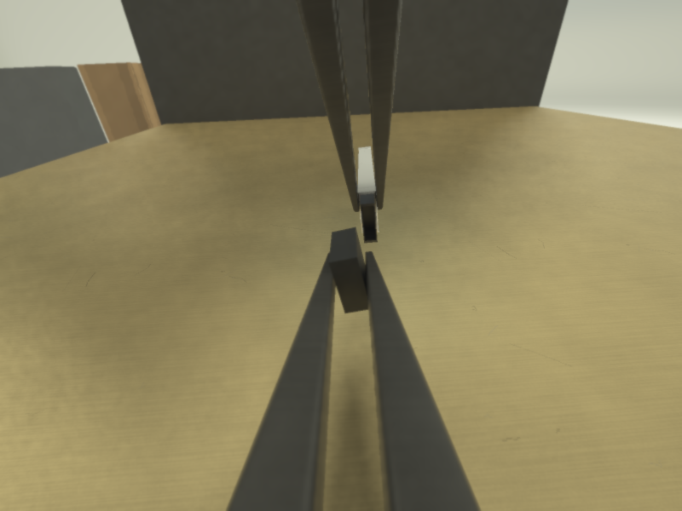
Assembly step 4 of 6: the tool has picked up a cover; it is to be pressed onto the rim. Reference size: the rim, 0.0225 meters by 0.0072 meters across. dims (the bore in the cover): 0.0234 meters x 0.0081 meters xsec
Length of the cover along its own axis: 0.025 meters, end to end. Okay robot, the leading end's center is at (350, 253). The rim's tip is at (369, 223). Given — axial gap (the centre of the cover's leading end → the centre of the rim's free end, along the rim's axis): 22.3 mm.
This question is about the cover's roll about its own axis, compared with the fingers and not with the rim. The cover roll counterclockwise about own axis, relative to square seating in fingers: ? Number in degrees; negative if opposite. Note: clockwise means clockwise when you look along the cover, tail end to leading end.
11
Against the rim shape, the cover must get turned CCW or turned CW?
CW
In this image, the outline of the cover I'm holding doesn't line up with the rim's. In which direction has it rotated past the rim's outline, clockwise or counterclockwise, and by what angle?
Counterclockwise, 7°.
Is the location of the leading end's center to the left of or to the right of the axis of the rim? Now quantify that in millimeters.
9.1 mm left
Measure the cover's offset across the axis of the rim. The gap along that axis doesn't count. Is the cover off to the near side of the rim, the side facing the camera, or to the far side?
far
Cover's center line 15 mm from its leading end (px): (350, 272)
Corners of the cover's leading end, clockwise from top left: (331, 231), (355, 226), (367, 273), (345, 278)
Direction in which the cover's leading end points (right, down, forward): [0.02, -0.53, 0.85]
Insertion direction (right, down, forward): [0.06, -0.53, 0.85]
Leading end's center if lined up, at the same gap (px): (370, 245)
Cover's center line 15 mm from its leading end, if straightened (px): (349, 272)
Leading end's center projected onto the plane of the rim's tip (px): (351, 231)
